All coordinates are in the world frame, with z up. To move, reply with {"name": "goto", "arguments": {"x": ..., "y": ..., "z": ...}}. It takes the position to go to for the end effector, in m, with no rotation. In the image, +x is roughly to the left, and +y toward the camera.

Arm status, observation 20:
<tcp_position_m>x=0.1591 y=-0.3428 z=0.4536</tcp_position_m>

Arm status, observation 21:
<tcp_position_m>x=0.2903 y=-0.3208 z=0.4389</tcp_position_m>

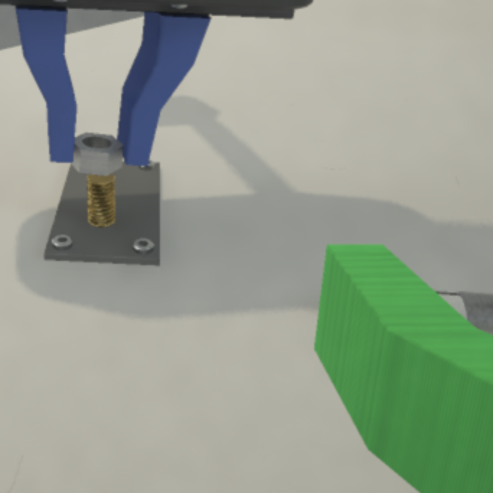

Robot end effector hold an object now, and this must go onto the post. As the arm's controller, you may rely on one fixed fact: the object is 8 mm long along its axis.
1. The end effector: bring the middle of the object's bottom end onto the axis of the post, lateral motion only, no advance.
{"name": "goto", "arguments": {"x": 0.2884, "y": -0.3208, "z": 0.4389}}
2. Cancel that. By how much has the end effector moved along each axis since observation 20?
x=0.1312 y=0.0220 z=-0.0147
